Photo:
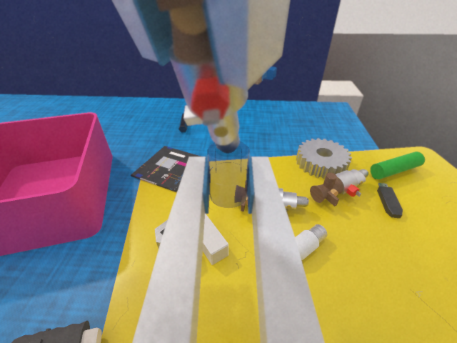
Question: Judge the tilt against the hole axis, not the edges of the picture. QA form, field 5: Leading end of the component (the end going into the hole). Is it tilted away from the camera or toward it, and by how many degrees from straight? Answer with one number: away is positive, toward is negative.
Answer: 17°
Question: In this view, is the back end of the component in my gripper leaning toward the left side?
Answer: Yes
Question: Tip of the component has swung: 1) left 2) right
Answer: 2
